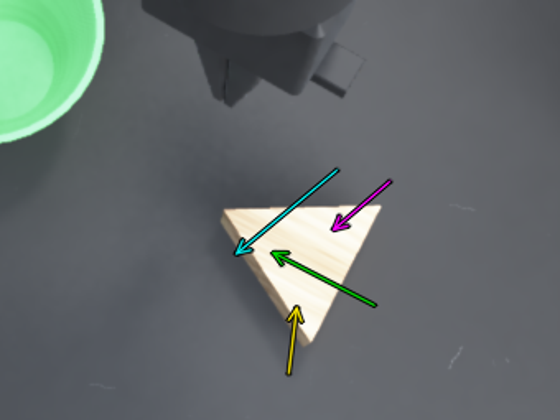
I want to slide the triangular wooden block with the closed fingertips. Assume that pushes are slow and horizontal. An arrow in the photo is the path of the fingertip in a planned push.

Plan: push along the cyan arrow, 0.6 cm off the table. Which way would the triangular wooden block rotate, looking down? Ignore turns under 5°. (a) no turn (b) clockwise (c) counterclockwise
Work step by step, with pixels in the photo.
The push goes from (337, 170) to (236, 253).
In the photo, it goes mostly left.
The center of mass is at (301, 257).
The push's line passes above the center of mass.
Pushing left, above the center of mass, turns it counterclockwise.
Answer: c
